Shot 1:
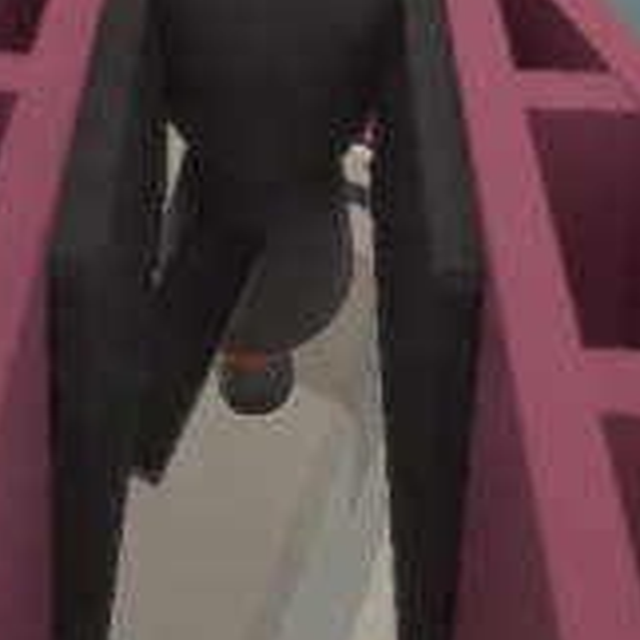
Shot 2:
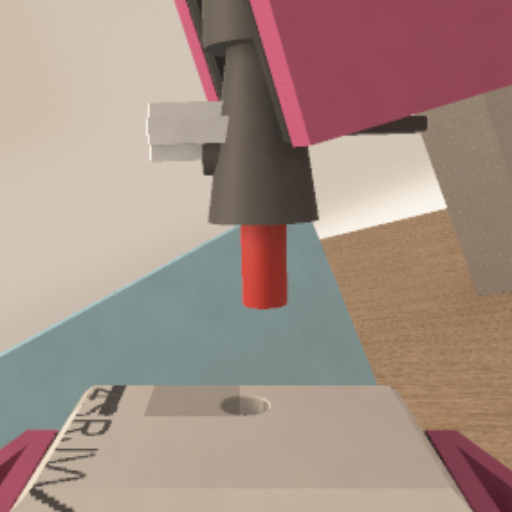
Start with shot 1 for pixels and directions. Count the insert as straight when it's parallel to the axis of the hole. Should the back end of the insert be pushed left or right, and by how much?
Left, 3°

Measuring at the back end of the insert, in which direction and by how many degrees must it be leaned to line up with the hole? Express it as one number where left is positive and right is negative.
+3°

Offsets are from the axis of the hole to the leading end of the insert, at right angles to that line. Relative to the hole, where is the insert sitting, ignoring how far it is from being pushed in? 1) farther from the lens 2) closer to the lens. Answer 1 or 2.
2
